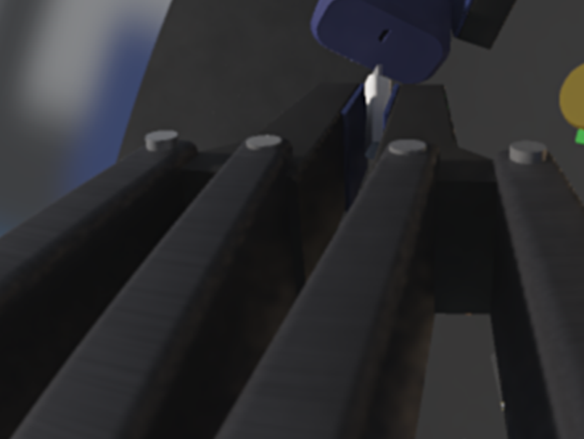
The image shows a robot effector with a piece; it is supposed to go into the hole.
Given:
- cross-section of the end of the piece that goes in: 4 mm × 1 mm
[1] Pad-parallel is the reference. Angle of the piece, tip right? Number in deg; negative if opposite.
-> -6.5
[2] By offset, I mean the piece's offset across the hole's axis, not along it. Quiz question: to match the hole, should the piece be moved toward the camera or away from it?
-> Toward it
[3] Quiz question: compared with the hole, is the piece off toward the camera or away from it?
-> Away from it
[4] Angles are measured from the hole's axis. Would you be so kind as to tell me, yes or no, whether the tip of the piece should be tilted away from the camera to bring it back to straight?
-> No
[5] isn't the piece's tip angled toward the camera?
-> no
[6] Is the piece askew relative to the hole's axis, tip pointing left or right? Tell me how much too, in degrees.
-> left, 8.2°
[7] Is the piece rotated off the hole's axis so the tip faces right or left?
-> left
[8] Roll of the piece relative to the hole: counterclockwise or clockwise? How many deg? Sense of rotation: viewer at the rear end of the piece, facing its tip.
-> Hard to tell from this view: probably between 16.0° clockwise and 13.0° counterclockwise. A closer look or another angle would help.
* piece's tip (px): (377, 69)
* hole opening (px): (383, 35)
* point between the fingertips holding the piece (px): (381, 126)
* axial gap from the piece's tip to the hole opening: 3.0 mm
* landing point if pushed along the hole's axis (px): (378, 61)
